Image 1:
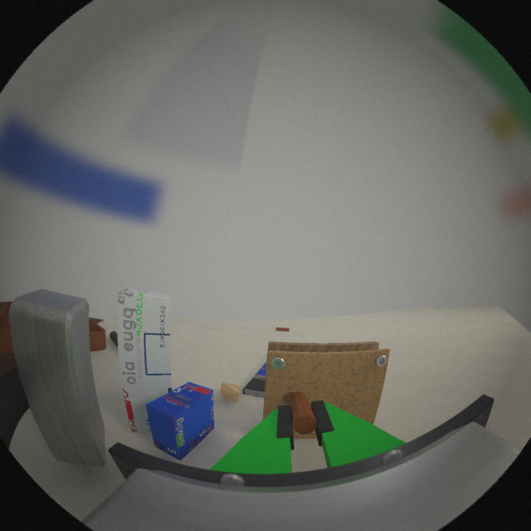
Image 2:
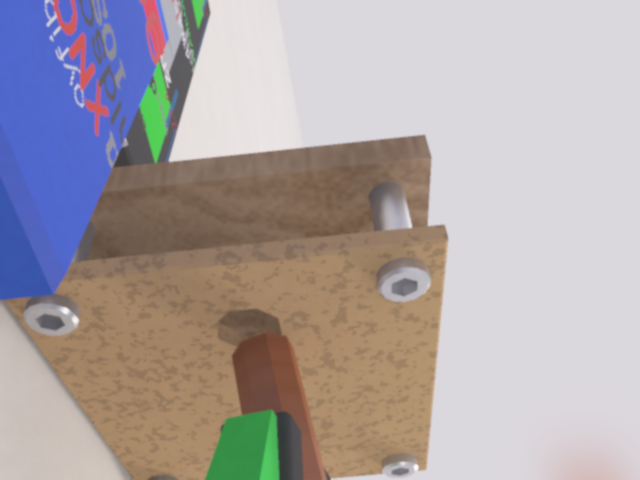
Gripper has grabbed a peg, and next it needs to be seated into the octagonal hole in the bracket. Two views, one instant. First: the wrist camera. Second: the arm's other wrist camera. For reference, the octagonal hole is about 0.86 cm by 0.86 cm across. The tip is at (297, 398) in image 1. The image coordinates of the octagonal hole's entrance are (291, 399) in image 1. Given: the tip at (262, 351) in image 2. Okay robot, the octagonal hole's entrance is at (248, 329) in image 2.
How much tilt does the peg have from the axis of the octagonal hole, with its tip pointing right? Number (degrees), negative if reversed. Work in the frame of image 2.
-10
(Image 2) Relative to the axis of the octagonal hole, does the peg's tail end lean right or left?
right
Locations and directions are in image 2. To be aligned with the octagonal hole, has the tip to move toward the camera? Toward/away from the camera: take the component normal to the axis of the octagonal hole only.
yes
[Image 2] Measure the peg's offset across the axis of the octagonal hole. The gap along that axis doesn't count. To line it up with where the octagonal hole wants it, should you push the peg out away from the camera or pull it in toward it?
Pull in
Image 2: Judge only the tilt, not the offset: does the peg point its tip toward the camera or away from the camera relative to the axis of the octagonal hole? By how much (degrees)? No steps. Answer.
away, 1°
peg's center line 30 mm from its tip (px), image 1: (305, 424)
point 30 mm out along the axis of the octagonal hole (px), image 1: (293, 435)
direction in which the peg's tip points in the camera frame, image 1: [0.06, 0.32, 0.95]
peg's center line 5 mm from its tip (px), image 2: (269, 383)
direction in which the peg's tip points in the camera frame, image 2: [-0.22, -0.71, 0.67]
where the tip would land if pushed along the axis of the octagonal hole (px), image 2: (262, 341)
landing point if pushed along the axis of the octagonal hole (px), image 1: (297, 397)
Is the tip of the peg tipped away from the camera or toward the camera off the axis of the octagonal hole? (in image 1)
away
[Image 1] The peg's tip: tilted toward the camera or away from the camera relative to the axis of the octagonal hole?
away
